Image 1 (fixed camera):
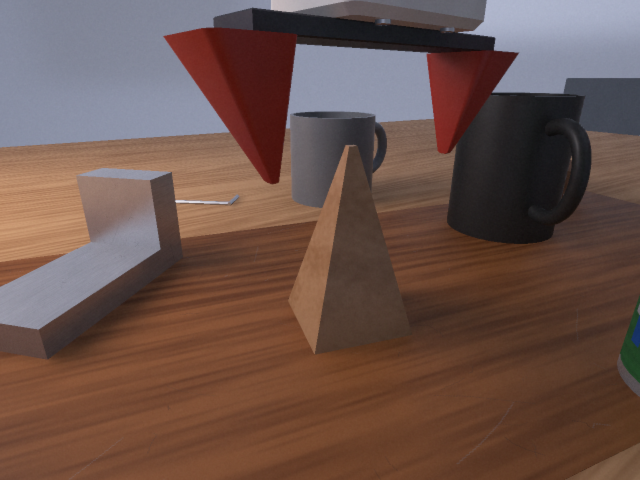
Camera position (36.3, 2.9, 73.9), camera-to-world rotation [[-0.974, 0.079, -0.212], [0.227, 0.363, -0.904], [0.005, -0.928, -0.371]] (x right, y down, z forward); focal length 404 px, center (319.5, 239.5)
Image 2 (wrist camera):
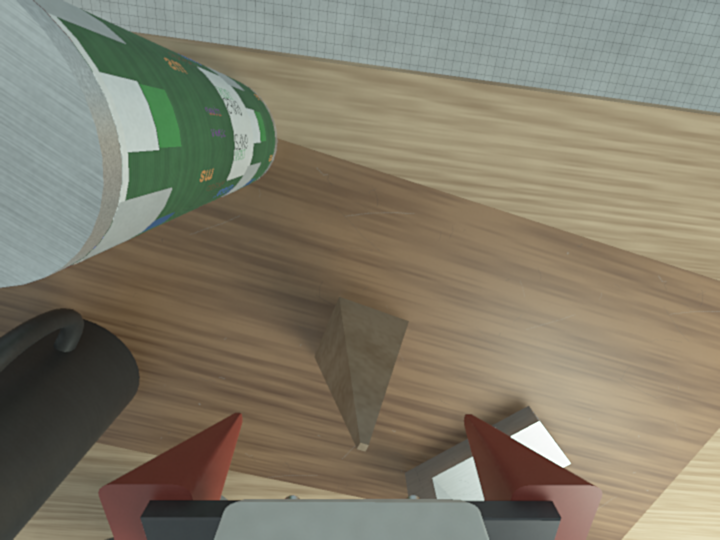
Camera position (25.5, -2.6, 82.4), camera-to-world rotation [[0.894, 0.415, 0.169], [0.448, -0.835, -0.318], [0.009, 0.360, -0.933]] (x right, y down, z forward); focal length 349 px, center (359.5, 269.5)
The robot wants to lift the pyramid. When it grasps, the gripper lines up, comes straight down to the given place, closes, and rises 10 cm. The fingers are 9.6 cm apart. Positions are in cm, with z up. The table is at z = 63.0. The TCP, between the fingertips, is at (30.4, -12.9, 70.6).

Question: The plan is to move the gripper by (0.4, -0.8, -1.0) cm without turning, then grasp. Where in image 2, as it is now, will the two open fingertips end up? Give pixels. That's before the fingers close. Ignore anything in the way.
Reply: (250, 416) and (455, 417)

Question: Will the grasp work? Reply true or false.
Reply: true

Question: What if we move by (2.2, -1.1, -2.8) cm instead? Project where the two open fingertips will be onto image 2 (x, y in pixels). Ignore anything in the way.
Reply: (291, 406) and (472, 407)

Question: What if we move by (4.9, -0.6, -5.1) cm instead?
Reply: (343, 387) and (502, 388)

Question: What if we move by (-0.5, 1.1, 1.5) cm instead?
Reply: (227, 422) and (480, 423)

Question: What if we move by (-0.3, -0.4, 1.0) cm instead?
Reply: (224, 440) and (460, 441)

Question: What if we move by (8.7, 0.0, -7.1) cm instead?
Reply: (400, 381) and (544, 382)

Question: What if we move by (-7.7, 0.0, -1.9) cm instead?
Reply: (90, 325) and (307, 327)

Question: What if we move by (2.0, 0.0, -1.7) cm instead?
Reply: (292, 405) and (489, 406)

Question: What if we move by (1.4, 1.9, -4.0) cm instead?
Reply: (303, 343) and (484, 344)
